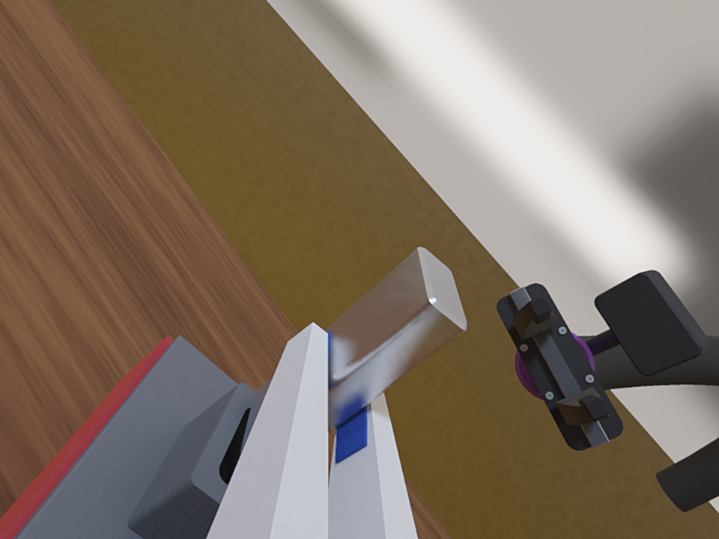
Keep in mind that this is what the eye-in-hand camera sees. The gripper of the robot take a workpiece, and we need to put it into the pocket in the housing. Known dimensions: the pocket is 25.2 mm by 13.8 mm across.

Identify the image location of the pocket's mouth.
(252, 451)
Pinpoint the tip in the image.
(264, 431)
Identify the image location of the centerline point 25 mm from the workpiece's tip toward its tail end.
(323, 382)
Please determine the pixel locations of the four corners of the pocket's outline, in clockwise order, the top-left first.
(248, 403), (283, 432), (257, 507), (215, 475)
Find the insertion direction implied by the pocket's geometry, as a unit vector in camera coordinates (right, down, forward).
[-0.72, 0.58, 0.38]
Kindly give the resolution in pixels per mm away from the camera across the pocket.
2.8
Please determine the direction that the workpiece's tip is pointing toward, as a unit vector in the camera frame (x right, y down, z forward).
[-0.68, 0.62, 0.39]
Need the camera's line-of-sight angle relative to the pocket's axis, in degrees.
46
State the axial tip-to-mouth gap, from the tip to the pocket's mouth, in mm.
2.9
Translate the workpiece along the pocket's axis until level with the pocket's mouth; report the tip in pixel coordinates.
(257, 435)
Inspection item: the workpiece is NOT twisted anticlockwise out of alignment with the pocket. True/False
False
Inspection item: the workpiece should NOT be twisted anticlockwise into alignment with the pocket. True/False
True
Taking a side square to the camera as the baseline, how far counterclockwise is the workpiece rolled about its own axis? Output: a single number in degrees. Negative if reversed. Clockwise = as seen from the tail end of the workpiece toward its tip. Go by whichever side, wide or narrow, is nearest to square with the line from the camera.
32
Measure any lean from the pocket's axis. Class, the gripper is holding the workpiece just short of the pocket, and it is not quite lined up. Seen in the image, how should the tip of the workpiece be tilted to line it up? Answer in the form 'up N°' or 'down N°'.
up 3°
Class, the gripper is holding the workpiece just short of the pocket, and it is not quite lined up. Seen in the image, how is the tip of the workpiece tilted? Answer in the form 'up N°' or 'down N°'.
down 3°
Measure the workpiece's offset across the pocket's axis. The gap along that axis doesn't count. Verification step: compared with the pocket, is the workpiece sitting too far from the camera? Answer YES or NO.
YES
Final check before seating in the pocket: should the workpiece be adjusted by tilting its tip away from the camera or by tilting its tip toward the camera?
It should be adjusted by tilting its tip 2° toward the camera.
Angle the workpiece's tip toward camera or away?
toward
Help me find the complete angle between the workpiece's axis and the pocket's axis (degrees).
4
